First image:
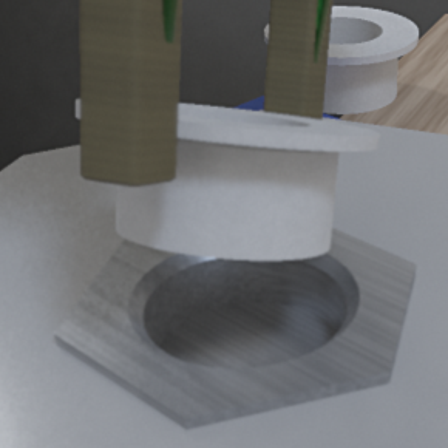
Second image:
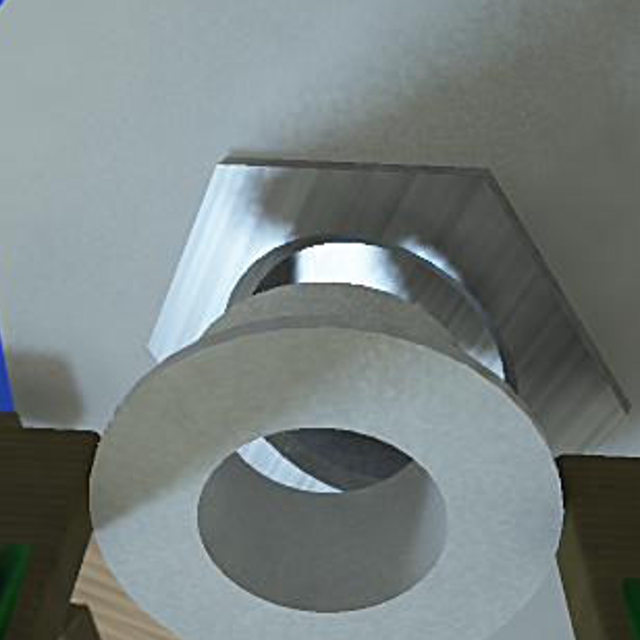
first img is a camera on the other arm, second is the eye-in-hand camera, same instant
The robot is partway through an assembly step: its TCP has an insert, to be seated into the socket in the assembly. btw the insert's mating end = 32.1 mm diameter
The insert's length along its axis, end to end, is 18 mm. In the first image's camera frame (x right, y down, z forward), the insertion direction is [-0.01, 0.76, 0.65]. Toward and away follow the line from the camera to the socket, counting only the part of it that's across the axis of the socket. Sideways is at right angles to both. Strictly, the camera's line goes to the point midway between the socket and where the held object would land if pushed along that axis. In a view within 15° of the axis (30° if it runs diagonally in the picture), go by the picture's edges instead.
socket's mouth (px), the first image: (245, 296)
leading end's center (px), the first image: (225, 236)
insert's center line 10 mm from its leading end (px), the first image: (228, 169)
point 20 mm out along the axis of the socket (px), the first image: (234, 181)
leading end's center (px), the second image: (326, 411)
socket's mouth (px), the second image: (360, 378)
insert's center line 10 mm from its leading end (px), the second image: (323, 472)
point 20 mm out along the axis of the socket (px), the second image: (290, 481)
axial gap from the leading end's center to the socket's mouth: 10.5 mm
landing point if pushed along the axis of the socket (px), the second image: (361, 361)
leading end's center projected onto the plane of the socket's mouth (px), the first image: (231, 294)
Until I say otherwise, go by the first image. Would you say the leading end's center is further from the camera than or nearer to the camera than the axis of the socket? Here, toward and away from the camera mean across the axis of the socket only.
further
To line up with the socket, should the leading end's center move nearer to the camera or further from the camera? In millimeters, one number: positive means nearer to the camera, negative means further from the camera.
1.1
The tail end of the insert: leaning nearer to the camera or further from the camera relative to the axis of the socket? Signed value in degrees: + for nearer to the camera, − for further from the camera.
-19.1
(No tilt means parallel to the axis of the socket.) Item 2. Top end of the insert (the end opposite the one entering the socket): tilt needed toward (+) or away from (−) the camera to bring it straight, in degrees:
19.1°
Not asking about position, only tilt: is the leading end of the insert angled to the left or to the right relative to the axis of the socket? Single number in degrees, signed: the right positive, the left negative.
-9.1
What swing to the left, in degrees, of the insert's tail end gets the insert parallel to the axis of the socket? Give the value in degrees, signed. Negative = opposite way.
9.1
